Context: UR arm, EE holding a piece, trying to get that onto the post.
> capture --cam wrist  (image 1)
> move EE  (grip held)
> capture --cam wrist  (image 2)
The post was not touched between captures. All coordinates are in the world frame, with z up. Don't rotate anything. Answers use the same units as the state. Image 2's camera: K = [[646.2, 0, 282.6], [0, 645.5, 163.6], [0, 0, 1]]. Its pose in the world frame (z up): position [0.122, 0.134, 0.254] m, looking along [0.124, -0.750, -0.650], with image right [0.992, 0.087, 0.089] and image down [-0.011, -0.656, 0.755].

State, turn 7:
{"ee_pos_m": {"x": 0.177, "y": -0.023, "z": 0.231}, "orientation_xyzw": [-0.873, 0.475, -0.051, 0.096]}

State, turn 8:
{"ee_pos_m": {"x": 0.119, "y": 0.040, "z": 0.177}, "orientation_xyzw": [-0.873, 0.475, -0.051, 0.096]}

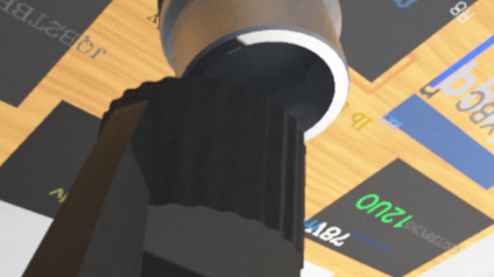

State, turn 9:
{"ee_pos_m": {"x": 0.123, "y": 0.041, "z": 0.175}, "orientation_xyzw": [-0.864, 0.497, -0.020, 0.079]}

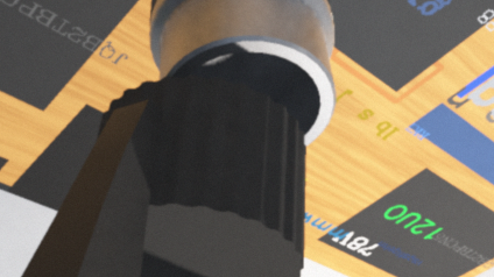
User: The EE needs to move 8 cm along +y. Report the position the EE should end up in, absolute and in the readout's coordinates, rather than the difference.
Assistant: {"x": 0.123, "y": 0.121, "z": 0.175}
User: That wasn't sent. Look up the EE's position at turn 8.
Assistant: {"x": 0.119, "y": 0.040, "z": 0.177}
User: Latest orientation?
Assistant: [-0.864, 0.497, -0.020, 0.079]
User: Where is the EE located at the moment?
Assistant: {"x": 0.123, "y": 0.041, "z": 0.175}
